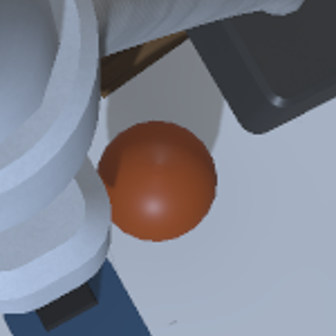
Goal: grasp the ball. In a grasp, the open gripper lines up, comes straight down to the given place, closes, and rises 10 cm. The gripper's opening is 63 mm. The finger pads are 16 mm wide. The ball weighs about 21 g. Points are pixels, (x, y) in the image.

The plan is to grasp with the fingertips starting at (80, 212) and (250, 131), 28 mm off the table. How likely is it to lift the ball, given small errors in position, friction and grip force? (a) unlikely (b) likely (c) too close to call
c
